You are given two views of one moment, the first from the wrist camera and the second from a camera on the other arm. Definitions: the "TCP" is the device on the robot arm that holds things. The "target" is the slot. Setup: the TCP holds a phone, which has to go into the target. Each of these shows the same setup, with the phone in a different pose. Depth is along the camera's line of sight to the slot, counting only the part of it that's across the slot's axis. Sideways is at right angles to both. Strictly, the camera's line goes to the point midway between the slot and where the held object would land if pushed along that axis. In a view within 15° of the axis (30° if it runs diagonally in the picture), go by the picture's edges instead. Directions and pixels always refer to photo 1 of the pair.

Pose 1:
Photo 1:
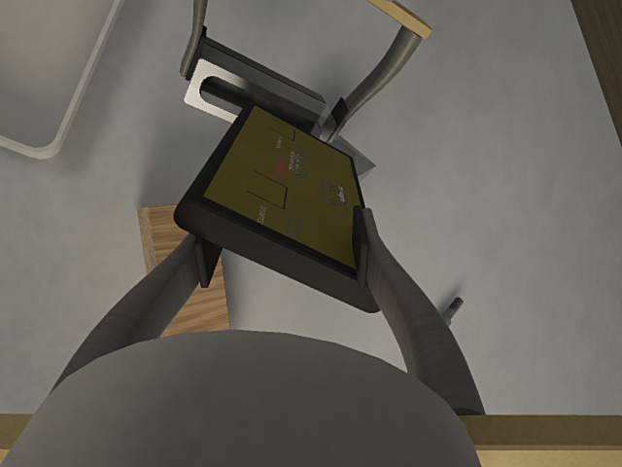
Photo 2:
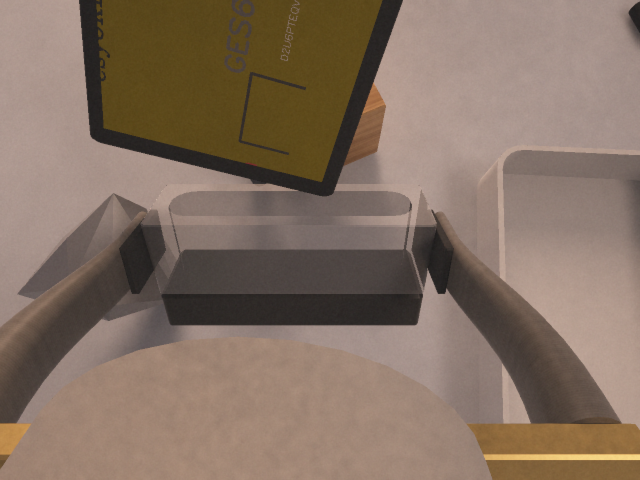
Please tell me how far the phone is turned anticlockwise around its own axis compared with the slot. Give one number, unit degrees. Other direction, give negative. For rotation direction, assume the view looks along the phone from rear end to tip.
0
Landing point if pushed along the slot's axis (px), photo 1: (295, 126)
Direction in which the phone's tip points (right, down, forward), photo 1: [0.01, -0.50, 0.87]

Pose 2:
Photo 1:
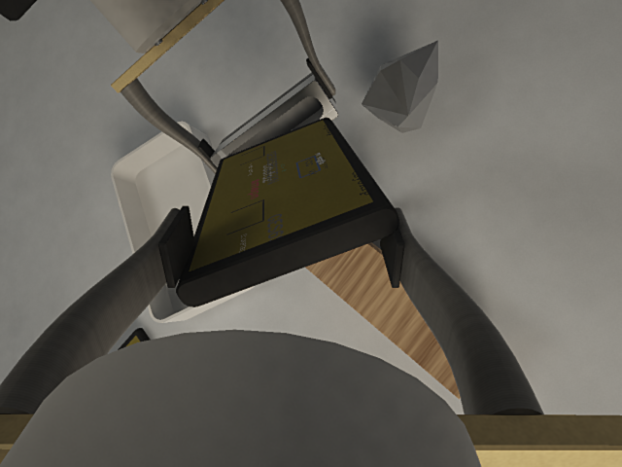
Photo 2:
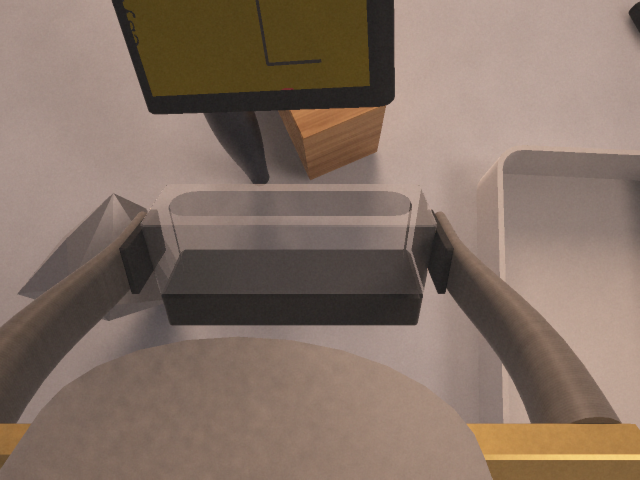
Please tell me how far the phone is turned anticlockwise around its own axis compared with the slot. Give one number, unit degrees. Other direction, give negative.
-15
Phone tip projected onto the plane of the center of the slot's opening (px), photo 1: (279, 131)
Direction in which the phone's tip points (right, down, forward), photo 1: [-0.10, -0.46, 0.88]

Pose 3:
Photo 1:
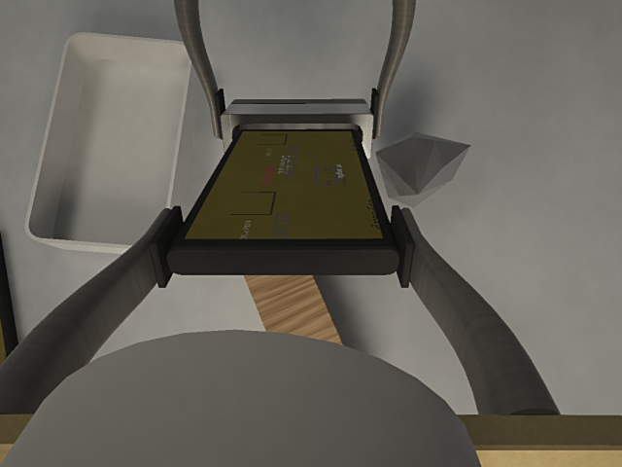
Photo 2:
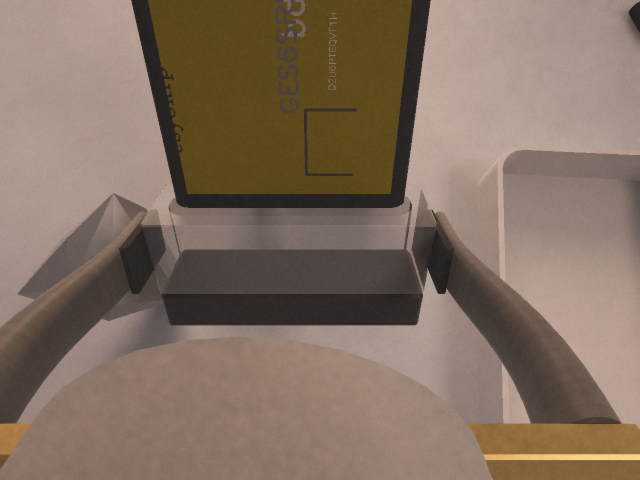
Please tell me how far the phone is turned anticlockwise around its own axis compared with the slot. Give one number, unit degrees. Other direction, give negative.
0
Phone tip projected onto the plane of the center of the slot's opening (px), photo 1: (297, 137)
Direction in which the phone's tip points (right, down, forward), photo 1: [0.01, -0.50, 0.87]

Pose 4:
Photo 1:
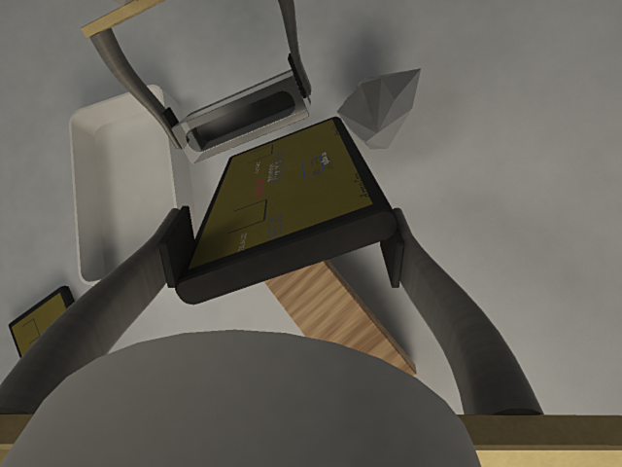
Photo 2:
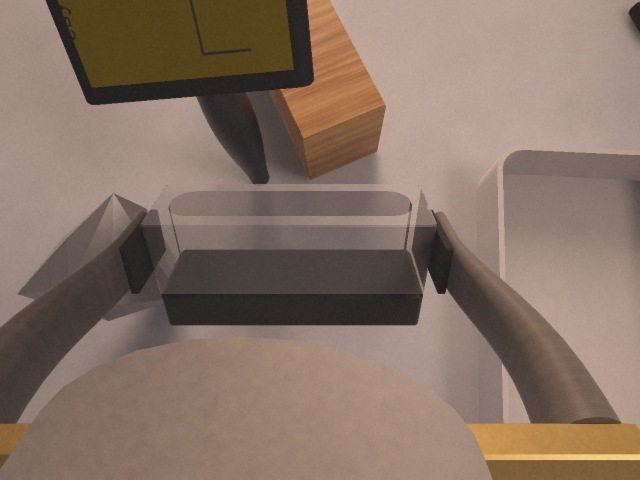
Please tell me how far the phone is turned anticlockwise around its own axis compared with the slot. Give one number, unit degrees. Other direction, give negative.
-2
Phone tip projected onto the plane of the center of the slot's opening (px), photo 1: (289, 131)
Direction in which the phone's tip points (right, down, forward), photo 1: [-0.05, -0.47, 0.88]

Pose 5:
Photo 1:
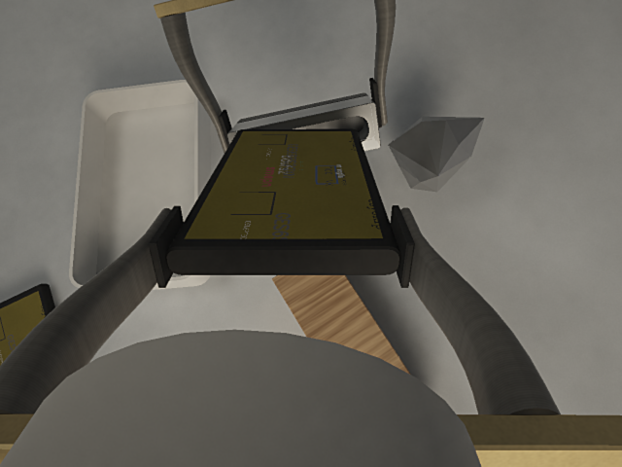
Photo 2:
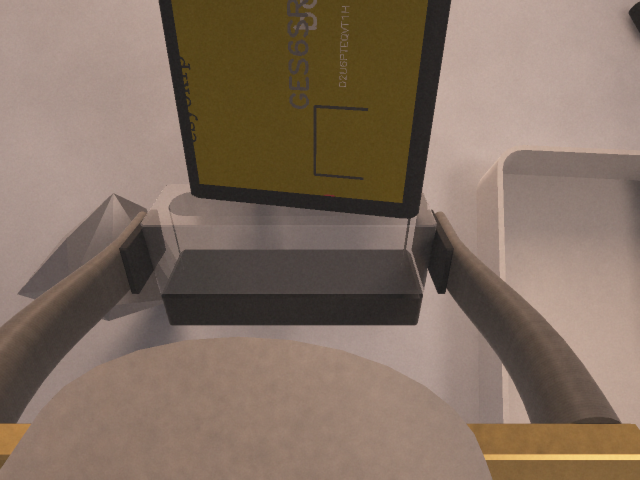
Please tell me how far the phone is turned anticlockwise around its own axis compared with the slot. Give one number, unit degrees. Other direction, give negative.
-11
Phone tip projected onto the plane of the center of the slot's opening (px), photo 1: (297, 136)
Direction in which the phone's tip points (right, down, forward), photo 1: [0.01, -0.50, 0.87]
